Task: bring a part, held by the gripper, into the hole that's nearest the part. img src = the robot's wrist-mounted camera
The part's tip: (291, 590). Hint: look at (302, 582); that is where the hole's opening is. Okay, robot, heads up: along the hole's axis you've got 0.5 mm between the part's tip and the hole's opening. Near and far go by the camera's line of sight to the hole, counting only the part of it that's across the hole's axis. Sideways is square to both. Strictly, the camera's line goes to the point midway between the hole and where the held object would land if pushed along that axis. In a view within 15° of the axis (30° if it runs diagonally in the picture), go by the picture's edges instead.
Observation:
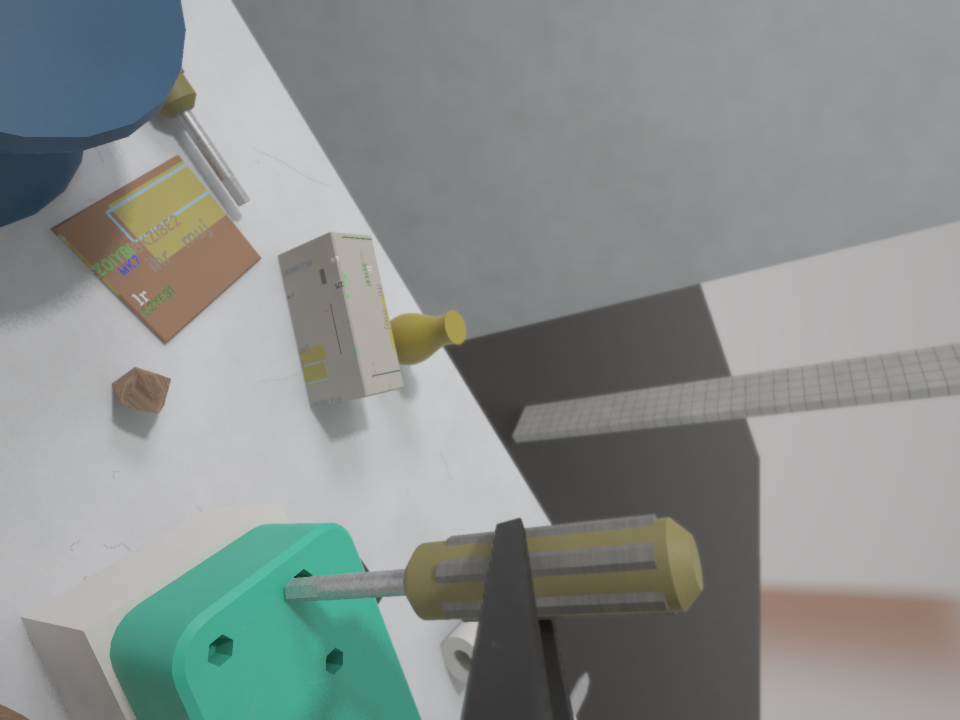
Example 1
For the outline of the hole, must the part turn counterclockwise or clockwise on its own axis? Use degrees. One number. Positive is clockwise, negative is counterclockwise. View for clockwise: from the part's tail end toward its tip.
8
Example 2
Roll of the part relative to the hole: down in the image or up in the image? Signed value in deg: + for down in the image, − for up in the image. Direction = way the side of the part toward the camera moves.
8
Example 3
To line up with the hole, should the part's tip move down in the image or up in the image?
Up
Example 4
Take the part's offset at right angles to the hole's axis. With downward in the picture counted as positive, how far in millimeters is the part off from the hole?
+2 mm
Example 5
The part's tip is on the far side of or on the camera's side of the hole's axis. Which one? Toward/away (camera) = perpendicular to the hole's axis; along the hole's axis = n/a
Camera's side
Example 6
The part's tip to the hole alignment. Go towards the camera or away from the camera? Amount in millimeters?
Away, 3 mm
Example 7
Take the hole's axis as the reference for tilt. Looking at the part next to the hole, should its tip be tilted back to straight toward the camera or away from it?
Its tip should be tilted back away from the camera.
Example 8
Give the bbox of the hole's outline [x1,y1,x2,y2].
[293, 569, 312, 595]
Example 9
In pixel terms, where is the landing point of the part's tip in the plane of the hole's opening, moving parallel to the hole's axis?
(290, 590)
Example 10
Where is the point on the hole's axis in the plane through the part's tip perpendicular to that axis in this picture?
(304, 582)
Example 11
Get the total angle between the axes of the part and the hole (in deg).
9°
